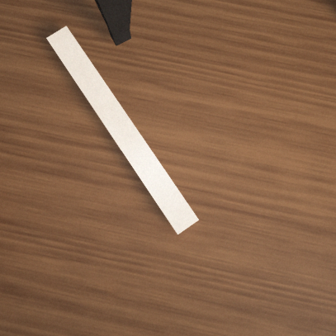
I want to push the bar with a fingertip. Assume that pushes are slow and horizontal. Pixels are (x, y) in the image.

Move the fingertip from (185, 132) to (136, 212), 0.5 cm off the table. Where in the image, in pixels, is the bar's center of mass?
(121, 127)

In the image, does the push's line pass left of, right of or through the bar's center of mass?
Right of it

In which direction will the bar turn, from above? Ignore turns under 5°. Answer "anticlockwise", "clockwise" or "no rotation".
clockwise
